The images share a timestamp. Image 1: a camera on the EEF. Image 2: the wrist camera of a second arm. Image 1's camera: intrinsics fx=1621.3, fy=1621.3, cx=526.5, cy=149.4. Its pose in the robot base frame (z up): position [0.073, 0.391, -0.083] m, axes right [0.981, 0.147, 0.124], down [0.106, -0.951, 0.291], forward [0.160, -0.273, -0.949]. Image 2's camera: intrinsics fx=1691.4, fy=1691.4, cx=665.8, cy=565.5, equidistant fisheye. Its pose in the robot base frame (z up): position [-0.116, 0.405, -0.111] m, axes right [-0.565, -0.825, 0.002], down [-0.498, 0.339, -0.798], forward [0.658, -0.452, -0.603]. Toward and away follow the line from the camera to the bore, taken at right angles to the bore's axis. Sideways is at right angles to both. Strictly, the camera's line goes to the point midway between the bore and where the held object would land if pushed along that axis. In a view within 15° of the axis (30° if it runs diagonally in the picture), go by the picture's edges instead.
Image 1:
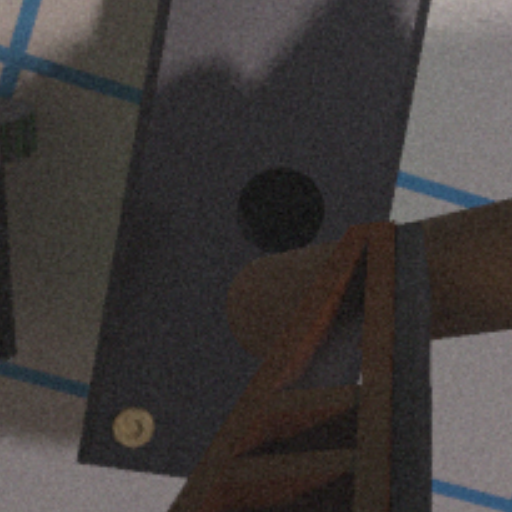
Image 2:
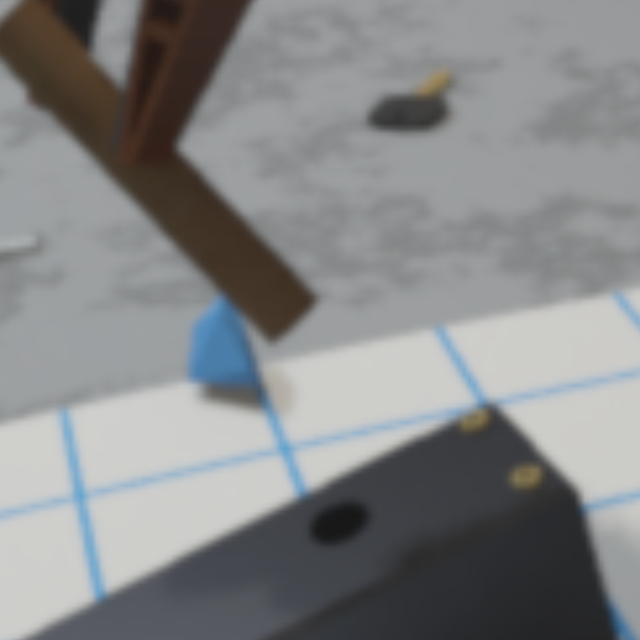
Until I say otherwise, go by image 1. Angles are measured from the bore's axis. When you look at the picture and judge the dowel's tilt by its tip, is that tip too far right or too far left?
The tip is too far left.

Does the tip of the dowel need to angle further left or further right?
Further right

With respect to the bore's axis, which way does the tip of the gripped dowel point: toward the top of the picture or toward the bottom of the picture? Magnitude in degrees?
Down, 14.1 degrees

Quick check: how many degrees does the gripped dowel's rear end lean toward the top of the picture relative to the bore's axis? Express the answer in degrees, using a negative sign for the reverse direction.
+14.1

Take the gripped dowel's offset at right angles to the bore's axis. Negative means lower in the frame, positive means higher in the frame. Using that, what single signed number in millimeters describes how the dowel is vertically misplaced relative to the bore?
-4.0 mm

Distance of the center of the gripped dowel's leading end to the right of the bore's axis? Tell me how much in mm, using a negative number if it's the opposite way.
-1.3

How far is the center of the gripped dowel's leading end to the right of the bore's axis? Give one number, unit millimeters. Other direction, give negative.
-1.3
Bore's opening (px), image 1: (280, 210)
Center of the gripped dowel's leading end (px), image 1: (273, 308)
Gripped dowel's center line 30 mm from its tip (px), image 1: (467, 272)
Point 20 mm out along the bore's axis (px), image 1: (284, 238)
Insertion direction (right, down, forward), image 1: [-0.16, -0.10, 0.98]
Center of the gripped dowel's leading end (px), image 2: (295, 321)
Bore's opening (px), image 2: (339, 522)
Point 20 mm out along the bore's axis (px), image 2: (298, 417)
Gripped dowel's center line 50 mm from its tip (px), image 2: (41, 54)
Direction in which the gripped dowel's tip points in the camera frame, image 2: [0.63, 0.68, 0.37]
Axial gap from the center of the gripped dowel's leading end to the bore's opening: 34.5 mm
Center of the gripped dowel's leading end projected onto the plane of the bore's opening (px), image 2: (365, 511)
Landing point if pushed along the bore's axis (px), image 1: (269, 247)
